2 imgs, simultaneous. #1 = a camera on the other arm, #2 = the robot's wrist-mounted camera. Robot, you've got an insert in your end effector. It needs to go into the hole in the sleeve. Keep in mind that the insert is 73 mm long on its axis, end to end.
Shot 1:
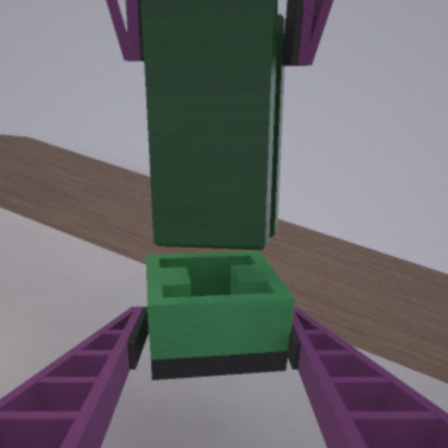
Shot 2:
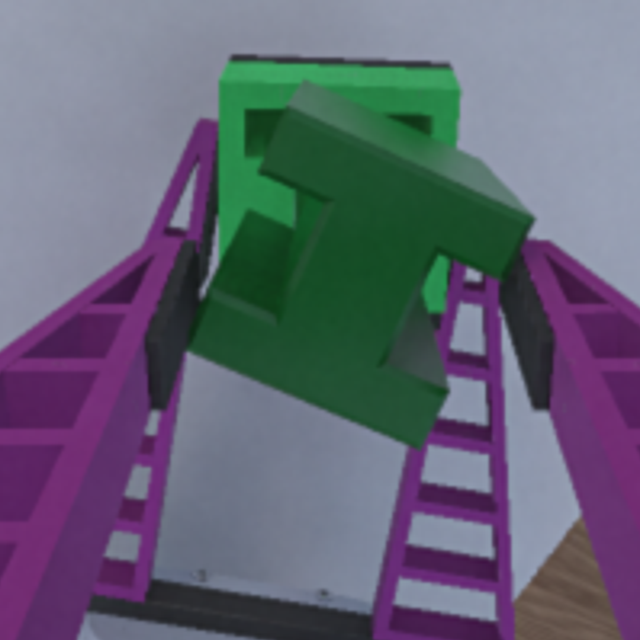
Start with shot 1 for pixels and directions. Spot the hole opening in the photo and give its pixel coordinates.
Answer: (212, 274)
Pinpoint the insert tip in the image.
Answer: (220, 240)
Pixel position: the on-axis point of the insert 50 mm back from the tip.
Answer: (220, 89)
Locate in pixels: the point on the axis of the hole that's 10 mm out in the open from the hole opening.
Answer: (212, 249)
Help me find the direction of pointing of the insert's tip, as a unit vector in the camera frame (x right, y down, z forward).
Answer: [0.01, 0.94, 0.34]
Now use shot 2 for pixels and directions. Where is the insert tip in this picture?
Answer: (352, 206)
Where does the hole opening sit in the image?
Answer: (335, 201)
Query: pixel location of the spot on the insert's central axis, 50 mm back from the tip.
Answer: (354, 254)
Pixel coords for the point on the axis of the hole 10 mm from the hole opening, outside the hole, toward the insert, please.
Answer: (335, 215)
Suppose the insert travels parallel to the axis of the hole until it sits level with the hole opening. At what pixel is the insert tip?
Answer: (352, 188)
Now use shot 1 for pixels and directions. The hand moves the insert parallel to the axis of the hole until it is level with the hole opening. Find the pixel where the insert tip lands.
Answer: (219, 271)
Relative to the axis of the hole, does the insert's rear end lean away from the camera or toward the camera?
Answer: away
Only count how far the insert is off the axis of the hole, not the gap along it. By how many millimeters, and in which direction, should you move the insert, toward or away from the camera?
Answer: 3.5 mm toward the camera
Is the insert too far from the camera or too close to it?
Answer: Too far from the camera, by 3.5 mm.
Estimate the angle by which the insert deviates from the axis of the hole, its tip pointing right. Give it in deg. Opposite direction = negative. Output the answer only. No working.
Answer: 1
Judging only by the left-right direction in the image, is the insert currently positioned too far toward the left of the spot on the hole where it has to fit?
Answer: No
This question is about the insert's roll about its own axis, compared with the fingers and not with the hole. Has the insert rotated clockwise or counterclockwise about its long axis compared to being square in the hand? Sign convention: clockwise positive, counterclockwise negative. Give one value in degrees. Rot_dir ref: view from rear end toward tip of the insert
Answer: 24
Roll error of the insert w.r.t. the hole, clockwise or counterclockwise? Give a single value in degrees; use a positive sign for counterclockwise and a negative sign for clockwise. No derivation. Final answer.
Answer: -22
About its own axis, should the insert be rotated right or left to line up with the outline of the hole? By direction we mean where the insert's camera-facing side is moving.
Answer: right
